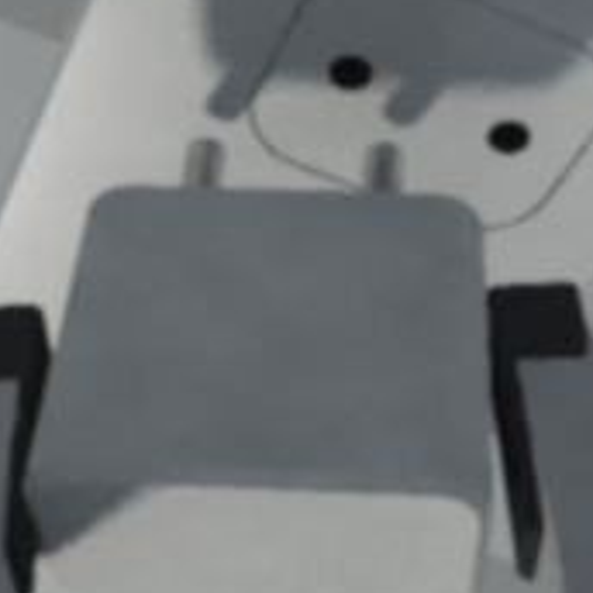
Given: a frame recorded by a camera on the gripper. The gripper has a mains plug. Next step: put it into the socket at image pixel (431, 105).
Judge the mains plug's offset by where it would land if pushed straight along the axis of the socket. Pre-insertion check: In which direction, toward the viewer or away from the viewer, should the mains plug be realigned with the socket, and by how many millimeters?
Toward the viewer, 4 mm
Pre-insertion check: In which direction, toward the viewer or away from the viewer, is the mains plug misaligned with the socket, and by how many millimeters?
Away from the viewer, 4 mm
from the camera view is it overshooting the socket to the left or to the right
to the left
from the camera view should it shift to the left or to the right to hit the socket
to the right
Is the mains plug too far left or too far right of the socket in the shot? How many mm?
Left, 14 mm
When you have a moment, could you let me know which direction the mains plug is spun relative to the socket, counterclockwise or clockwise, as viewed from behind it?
Counterclockwise
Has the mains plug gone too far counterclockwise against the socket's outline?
Yes
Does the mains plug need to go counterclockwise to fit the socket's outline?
No
